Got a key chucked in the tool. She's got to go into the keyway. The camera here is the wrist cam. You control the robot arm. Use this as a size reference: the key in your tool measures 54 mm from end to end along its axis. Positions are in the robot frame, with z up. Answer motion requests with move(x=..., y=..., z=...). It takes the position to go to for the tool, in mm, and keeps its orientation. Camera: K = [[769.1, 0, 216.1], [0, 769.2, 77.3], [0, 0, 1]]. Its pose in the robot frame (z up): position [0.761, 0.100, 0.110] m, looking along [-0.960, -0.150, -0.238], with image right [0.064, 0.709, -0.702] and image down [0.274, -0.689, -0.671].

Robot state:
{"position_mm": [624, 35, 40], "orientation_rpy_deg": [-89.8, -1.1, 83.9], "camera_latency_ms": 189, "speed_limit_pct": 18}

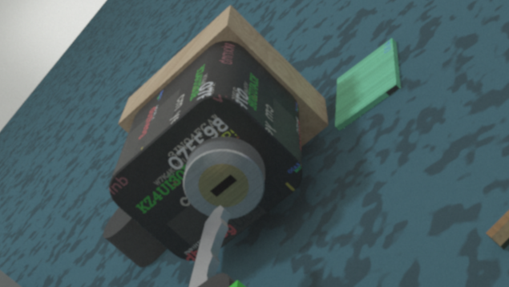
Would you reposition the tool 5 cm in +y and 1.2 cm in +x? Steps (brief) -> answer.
Now at [624, 35, 40]
Move by [12, 50, 0]
x: 624 + 12 = 636
y: 35 + 50 = 85
z: 40 + 0 = 40
Final answer: move(x=636, y=85, z=40)
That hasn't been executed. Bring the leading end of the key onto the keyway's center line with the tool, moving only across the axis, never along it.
move(x=624, y=35, z=40)
